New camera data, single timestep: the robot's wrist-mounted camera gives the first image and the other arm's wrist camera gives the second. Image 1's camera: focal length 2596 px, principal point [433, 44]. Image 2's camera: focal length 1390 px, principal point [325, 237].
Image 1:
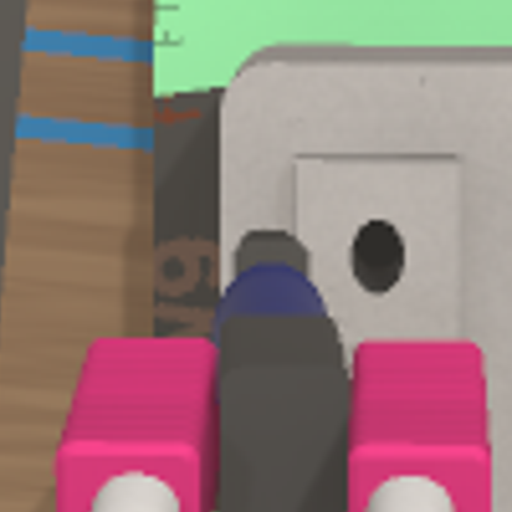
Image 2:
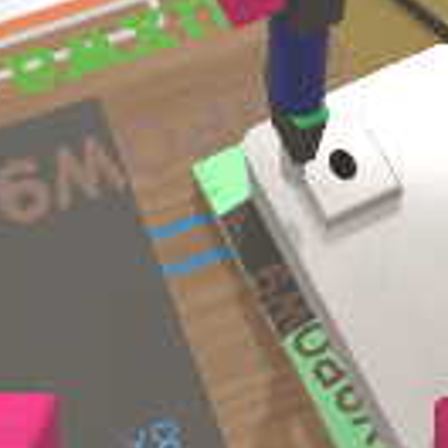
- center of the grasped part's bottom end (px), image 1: [264, 261]
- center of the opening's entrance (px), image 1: [377, 256]
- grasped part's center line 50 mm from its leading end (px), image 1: [280, 436]
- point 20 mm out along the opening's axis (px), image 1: [375, 308]
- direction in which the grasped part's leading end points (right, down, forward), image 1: [-0.08, -0.11, 0.99]
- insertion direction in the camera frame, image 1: [-0.01, -0.09, 1.00]
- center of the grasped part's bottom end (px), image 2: [292, 173]
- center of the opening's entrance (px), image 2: [342, 164]
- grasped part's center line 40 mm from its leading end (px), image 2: [299, 19]
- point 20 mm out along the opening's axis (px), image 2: [340, 97]
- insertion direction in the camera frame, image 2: [0.03, 0.42, 0.91]
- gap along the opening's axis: 3.9 mm
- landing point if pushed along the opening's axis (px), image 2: [293, 185]
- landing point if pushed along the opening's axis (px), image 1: [267, 252]

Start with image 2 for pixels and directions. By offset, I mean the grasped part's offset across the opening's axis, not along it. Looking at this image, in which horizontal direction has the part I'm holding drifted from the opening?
To the left.

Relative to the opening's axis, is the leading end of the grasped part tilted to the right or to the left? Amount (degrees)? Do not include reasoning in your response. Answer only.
left, 4 degrees

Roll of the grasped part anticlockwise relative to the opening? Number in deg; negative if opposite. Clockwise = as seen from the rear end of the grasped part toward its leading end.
0

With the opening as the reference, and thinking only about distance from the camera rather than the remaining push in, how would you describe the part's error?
Closer to the camera than the target

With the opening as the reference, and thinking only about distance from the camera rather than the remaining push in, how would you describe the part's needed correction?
Further from the camera

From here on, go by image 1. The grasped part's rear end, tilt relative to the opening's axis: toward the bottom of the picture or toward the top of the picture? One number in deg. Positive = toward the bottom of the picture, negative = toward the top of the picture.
1
